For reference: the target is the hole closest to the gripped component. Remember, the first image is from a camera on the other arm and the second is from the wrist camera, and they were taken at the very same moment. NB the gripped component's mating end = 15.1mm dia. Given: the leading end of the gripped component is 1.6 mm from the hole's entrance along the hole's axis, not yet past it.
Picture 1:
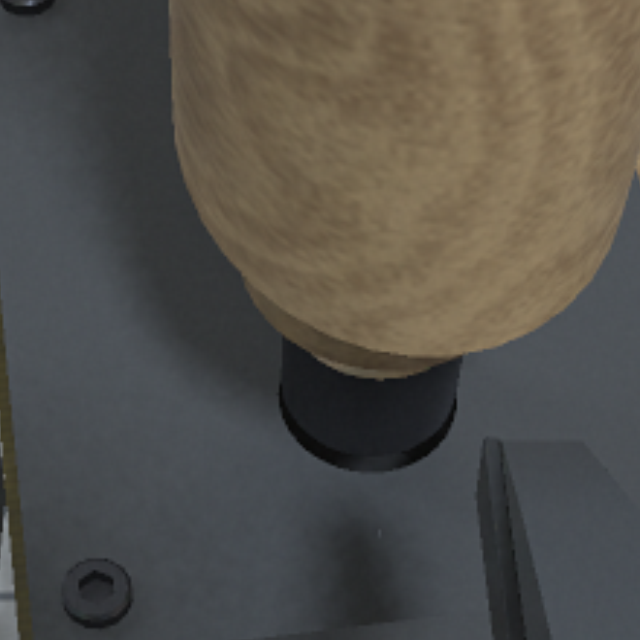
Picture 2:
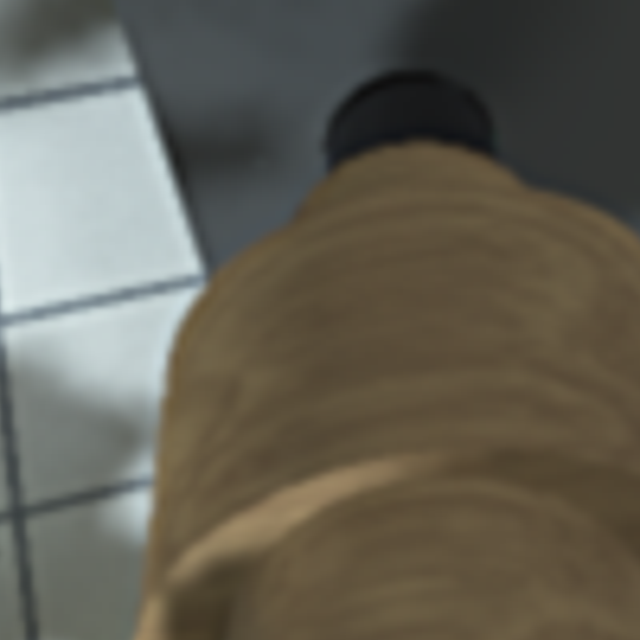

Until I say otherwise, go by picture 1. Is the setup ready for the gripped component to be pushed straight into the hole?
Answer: Yes. It's lined up and straight, so push it straight in.
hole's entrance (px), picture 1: (367, 397)
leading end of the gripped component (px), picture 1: (368, 386)
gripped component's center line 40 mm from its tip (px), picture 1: (406, 55)
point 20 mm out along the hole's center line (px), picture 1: (384, 253)
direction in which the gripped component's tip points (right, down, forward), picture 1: [-0.01, 0.50, 0.86]
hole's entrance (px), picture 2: (410, 145)
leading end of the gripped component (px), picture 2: (410, 153)
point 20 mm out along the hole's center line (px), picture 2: (418, 263)
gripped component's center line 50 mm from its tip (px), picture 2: (433, 499)
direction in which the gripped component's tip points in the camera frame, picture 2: [0.00, -0.55, 0.83]
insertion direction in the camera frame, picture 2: [0.00, -0.55, 0.83]
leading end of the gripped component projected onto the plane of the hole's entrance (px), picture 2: (410, 145)
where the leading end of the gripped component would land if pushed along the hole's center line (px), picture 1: (366, 396)
